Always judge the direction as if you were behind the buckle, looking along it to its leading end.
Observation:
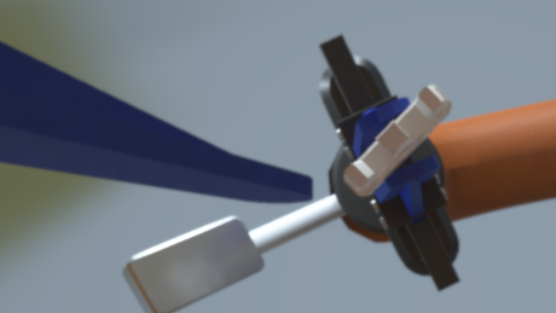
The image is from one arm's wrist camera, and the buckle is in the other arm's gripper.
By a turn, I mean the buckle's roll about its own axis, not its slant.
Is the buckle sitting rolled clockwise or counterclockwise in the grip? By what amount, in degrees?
clockwise, 19°
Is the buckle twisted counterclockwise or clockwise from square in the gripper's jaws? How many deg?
clockwise, 19°
